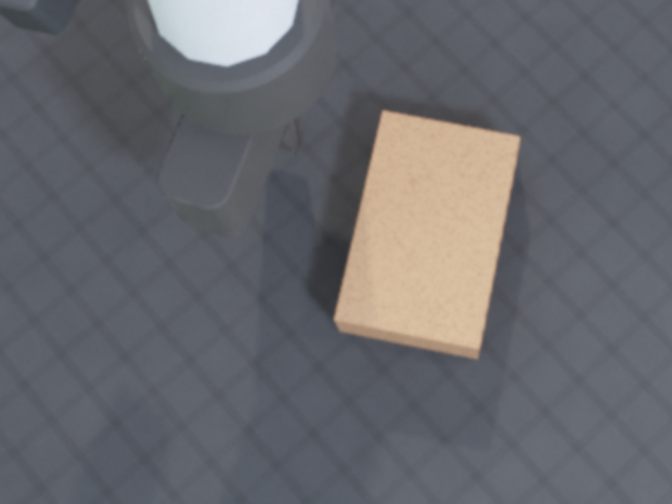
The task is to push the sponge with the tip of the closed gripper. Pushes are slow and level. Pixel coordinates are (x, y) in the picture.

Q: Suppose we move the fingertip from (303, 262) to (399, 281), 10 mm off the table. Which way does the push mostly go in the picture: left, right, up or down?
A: right

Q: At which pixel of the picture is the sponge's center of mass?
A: (429, 233)

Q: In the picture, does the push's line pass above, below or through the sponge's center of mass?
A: Below it

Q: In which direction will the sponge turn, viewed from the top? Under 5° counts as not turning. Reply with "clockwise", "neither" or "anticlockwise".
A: anticlockwise
